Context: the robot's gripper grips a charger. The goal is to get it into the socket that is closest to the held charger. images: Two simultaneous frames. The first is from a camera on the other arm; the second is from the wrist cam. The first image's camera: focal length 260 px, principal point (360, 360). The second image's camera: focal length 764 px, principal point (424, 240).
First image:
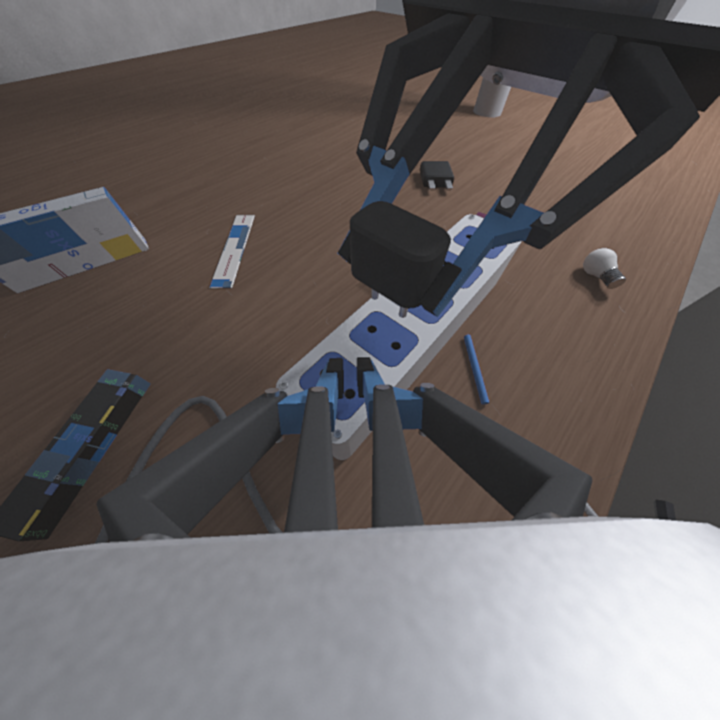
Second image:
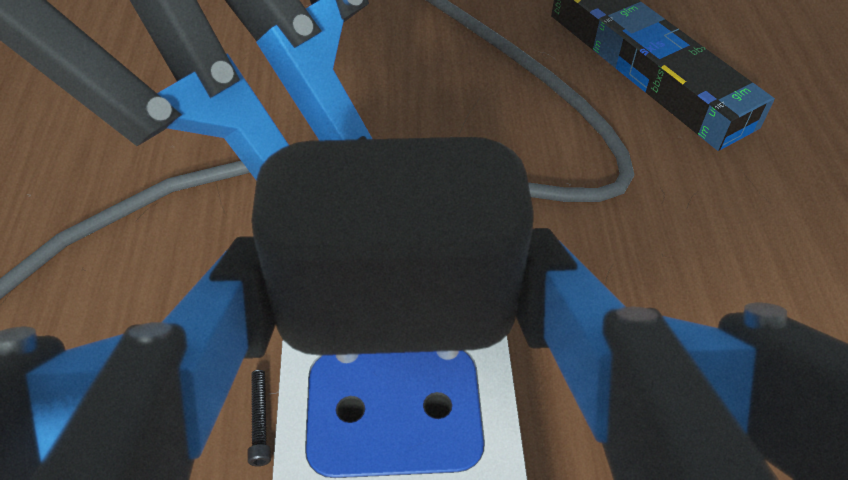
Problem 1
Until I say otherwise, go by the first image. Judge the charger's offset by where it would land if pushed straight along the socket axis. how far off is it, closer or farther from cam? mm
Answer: farther, 2 mm

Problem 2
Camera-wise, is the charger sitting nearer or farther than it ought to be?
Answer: farther

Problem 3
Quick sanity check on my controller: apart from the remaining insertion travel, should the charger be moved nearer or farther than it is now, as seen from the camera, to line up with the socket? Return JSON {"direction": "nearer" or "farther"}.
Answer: {"direction": "nearer"}
